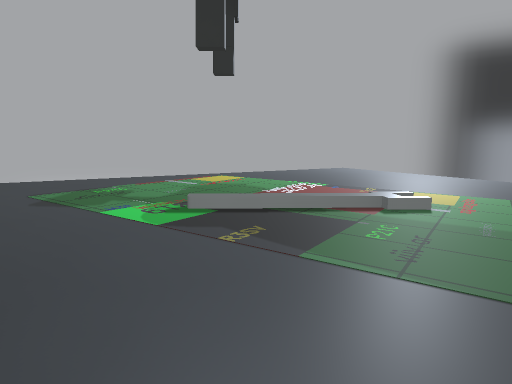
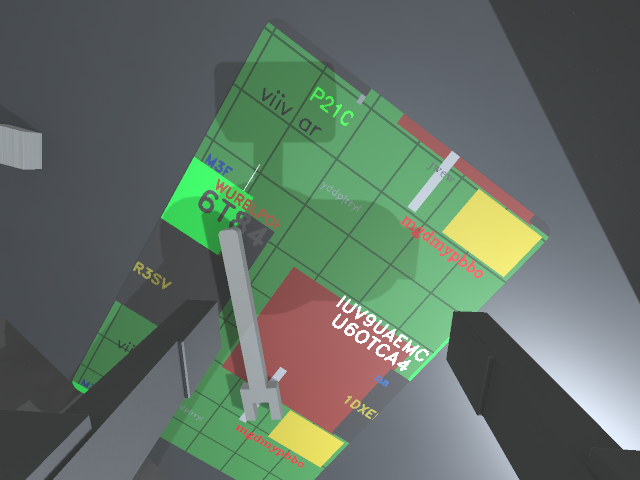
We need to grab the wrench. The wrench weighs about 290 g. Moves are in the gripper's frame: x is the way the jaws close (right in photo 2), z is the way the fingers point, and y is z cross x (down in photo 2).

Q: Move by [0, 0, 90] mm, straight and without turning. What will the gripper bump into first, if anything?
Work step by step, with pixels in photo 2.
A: Path of the gripper's tip: [332, 330] to [334, 262]
Height above the table: 132 mm to 41 mm
Nothing is in the way.
Answer: Nothing
